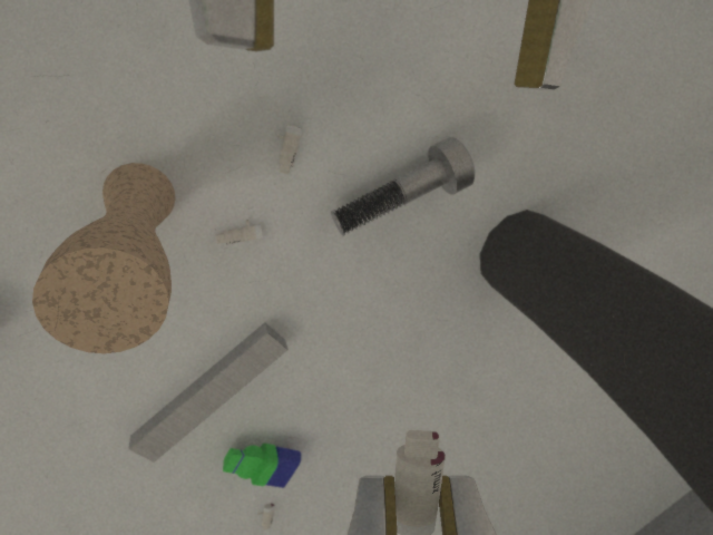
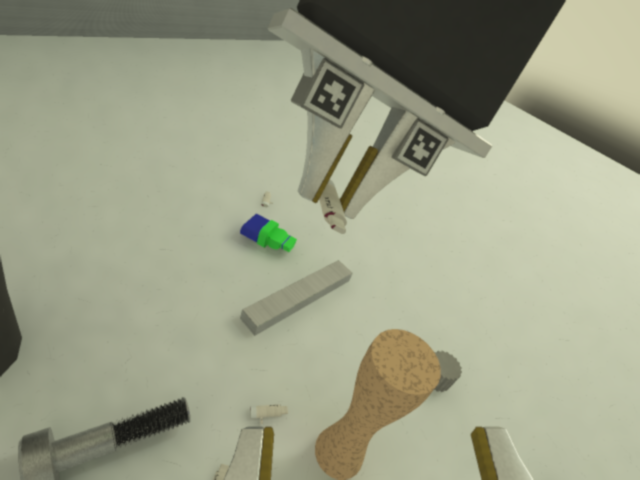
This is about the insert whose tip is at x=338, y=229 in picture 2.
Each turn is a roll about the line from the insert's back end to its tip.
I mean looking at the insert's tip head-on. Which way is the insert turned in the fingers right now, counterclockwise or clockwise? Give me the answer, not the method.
Clockwise
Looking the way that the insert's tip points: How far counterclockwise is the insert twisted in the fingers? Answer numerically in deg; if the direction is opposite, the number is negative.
4
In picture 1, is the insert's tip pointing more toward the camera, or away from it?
Toward
